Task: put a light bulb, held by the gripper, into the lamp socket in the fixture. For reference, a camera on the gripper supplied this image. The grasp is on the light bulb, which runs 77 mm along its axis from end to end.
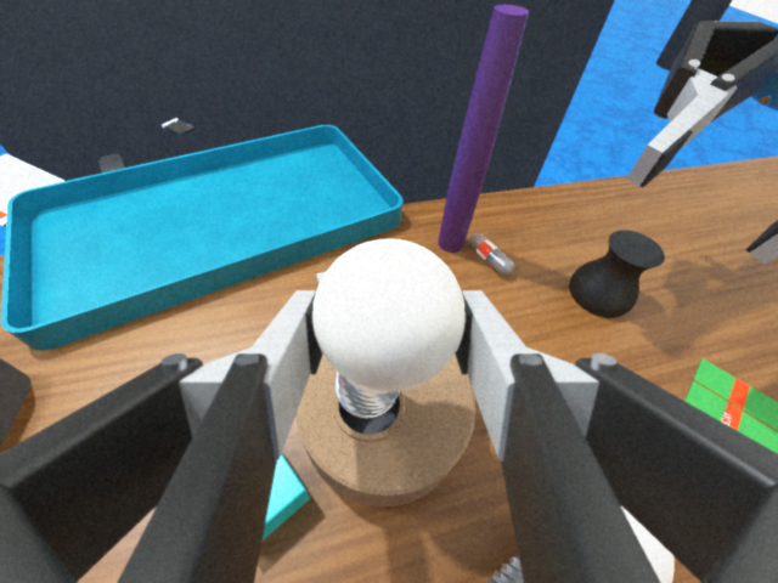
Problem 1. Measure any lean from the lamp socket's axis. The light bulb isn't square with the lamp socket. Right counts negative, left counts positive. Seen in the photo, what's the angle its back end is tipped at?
-6.5°
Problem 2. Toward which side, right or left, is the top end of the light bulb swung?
right
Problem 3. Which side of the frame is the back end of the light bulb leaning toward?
Right
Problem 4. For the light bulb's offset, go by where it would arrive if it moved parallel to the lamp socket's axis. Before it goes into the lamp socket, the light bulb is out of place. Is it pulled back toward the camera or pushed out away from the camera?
Pushed out
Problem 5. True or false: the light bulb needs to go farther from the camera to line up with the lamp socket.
False
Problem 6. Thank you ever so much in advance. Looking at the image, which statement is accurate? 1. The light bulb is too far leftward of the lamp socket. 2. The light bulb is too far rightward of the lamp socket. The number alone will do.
1
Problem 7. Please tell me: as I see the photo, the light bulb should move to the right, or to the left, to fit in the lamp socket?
To the right
